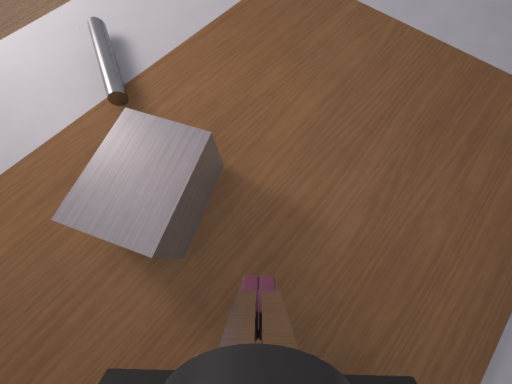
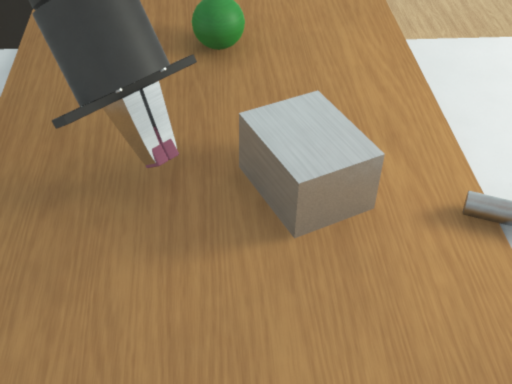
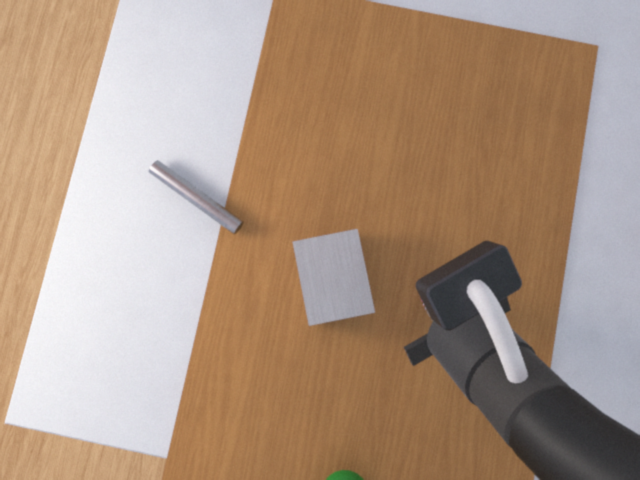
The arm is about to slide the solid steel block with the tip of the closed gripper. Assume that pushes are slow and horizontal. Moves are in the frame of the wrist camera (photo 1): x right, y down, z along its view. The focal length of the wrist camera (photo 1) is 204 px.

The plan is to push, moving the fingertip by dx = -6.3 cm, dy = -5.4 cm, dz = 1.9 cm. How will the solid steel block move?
It slides along with almost no turn.

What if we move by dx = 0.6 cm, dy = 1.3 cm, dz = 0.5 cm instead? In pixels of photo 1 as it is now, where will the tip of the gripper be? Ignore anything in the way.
[268, 305]

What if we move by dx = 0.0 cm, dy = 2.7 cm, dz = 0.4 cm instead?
[258, 330]
